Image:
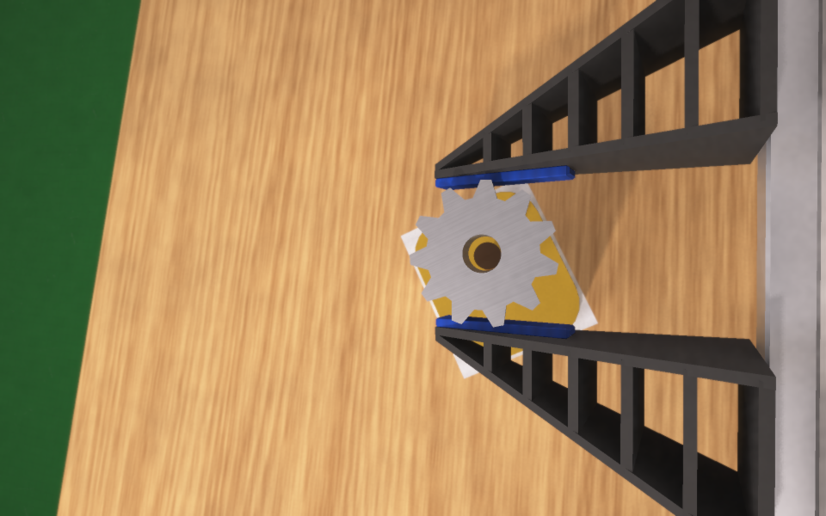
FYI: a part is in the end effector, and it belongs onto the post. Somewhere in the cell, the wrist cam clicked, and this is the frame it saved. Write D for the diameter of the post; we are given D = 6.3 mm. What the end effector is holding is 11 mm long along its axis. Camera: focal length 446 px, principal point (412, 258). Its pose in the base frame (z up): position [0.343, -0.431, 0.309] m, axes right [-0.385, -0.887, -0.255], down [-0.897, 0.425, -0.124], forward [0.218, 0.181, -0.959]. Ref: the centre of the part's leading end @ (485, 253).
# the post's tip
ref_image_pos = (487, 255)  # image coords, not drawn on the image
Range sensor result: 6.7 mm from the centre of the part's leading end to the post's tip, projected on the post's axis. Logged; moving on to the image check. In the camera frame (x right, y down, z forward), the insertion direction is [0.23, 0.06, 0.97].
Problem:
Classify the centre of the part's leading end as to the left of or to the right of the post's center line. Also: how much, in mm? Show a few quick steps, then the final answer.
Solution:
Leading end at (485, 253), post at (487, 255)
Gap along the axis ≈ 6.7 mm
Pushed straight on, it lands at (487, 255)
Its miss has a component of 0.2 px to the right
Scale that way ≈ 4.37 px/mm
Offset = 0.2 / 4.37 = 0.0 mm
Answer: 0.0 mm

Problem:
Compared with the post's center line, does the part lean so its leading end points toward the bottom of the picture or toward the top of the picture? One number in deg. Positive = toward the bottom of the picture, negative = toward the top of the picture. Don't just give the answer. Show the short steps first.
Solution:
Leading end at (485, 253)
10 mm back along its center line: (482, 253)
If it were straight, that would be at (482, 250)
The difference has a component of 3.6 px toward the bottom of the picture
At about 5.11 px/mm, that's 3.6 / 5.11 = 0.7 mm
Its back end leans asin(0.7 / 10) = 4° that way, so its leading end points toward the top of the picture
Answer: -4

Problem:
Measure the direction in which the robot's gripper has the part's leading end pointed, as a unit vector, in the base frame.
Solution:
[0.14, -0.03, -0.99]

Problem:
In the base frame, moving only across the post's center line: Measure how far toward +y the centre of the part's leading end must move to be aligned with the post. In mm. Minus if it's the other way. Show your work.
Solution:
Move to the right ≈ 0.0 mm, along [-0.41, -0.91, -0.03]
Move toward the bottom of the picture ≈ 0.0 mm, along [-0.91, 0.41, -0.07]
y: 0.0 × -0.91 + 0.0 × 0.41 = 0.0 mm
Answer: 0.0

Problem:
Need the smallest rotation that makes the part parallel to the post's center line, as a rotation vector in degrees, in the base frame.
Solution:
[2, 4, 0]
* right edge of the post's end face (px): (501, 255)
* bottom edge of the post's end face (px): (487, 269)
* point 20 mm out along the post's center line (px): (480, 249)
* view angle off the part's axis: 4 degrees
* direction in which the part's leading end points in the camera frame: [0.23, -0.01, 0.97]
